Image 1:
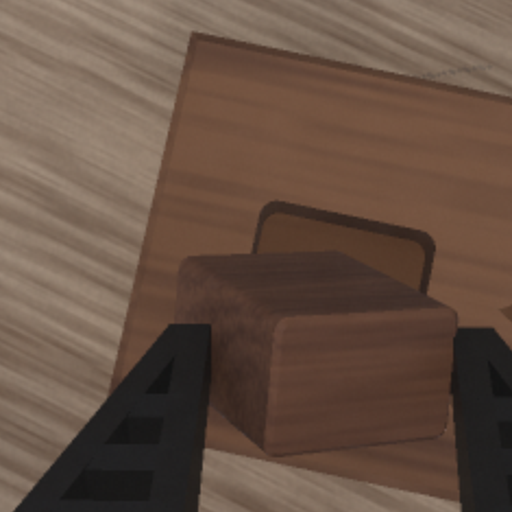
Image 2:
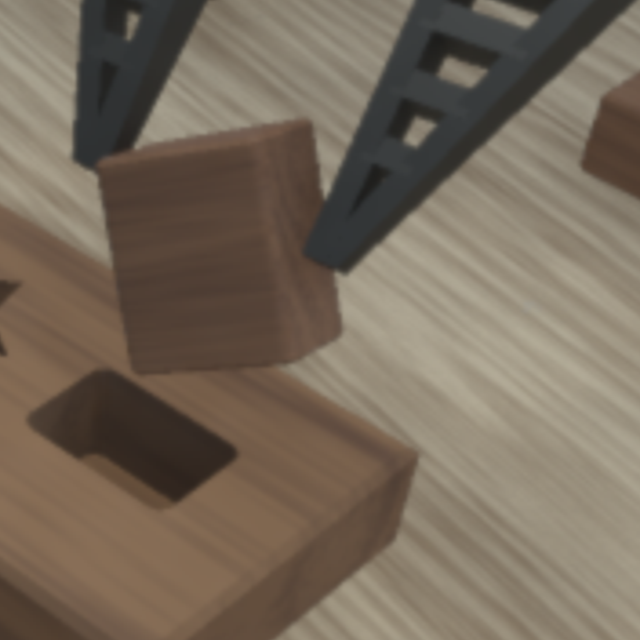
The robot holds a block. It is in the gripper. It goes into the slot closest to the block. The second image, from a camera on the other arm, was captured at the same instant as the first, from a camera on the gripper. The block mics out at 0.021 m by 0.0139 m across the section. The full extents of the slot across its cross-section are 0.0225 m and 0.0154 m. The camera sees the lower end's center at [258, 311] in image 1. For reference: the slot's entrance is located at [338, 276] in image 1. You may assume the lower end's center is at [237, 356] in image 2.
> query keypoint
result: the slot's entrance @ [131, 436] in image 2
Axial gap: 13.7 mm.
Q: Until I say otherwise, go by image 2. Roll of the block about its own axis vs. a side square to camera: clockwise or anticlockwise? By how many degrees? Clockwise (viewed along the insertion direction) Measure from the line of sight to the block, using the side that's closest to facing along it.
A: 29.8° clockwise

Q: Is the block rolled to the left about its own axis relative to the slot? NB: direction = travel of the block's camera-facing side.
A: no

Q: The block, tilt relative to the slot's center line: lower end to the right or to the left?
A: right

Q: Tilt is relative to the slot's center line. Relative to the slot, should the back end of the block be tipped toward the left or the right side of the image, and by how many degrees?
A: Toward the right side, 18.1 degrees

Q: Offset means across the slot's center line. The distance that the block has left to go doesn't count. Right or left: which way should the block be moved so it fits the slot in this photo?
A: left

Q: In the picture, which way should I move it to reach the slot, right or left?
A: left

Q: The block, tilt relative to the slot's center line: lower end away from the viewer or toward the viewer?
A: toward

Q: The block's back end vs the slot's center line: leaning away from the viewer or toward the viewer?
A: away

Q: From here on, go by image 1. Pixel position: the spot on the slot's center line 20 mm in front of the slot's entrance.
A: [343, 265]

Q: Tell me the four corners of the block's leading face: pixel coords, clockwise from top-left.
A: [181, 260], [338, 254], [328, 358], [173, 371]

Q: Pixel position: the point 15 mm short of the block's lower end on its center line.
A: [320, 351]

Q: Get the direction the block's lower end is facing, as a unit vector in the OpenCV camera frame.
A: [-0.47, -0.17, 0.87]

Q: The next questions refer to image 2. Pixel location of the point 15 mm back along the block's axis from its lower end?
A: [216, 226]

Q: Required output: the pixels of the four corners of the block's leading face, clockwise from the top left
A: [134, 376], [188, 349], [341, 337], [290, 364]

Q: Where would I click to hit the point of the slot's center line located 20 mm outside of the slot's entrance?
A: [148, 305]

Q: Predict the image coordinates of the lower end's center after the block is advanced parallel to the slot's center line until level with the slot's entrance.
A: [221, 444]

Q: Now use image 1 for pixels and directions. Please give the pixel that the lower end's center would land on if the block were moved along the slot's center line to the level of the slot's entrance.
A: [261, 315]
